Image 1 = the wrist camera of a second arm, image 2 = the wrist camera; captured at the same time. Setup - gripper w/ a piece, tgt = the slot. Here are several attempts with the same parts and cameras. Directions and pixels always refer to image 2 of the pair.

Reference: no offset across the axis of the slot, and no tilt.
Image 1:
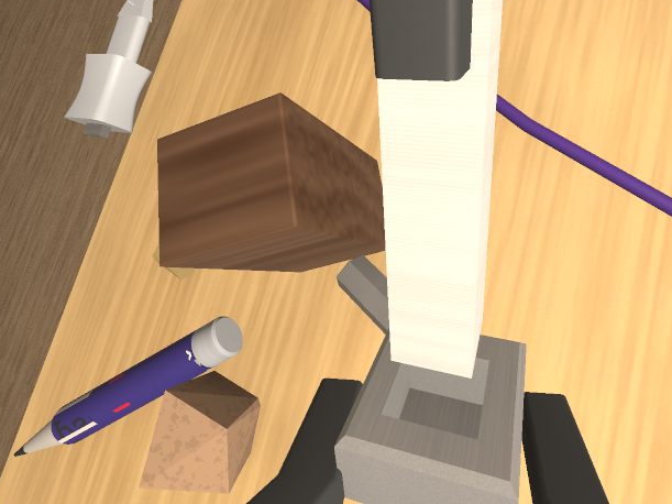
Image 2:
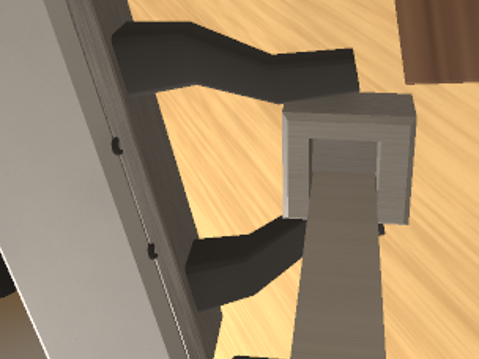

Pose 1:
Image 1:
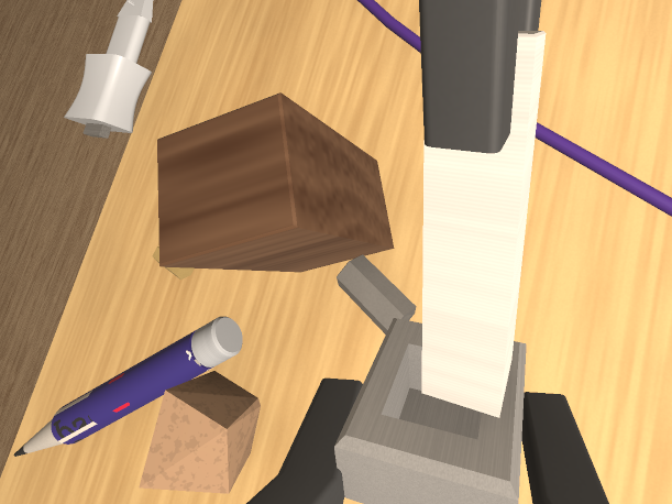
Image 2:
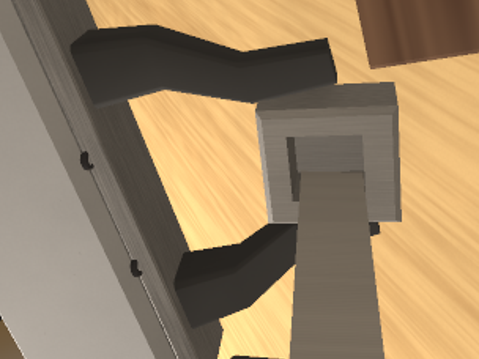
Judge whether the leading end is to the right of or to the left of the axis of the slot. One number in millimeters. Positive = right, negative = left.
2
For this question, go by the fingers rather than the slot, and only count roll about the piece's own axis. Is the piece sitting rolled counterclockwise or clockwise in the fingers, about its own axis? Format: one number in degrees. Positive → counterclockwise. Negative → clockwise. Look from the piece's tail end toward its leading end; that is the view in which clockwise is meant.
0
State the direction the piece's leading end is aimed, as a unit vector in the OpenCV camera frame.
[0.05, -0.35, 0.93]

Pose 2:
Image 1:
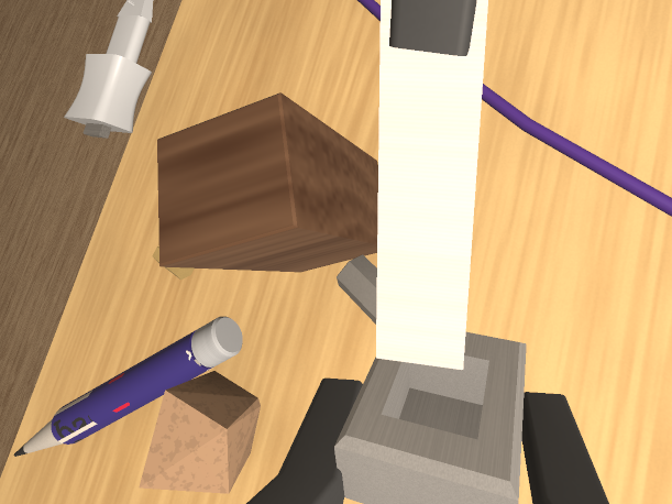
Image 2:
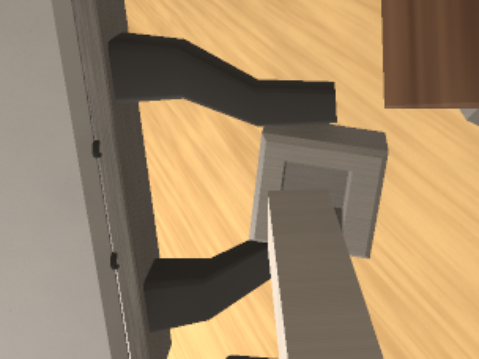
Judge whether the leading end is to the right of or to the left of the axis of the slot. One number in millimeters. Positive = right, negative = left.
-4
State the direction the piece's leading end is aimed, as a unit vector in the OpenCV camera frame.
[-0.09, -0.26, 0.96]
